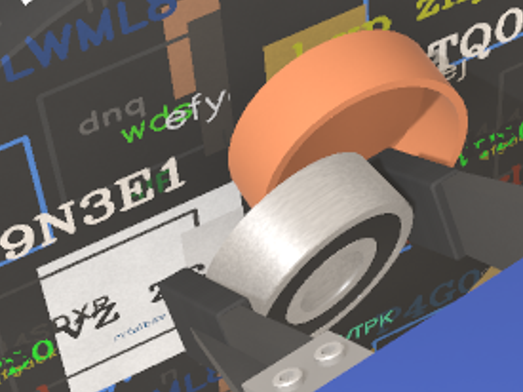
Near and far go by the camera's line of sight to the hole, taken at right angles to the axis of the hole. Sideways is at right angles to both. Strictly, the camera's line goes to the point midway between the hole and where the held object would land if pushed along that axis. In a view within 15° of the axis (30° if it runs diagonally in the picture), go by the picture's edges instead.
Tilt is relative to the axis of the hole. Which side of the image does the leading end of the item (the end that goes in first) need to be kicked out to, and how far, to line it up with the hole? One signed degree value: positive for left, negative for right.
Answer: -8°

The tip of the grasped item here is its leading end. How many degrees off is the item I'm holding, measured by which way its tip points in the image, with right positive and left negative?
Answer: -8°

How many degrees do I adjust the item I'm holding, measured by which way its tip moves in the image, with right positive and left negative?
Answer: 8°

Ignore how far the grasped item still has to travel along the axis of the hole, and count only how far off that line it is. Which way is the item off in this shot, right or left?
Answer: It's off to the left.

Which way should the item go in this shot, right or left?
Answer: It should go right.

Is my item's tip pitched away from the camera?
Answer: No.

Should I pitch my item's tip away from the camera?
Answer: Yes.
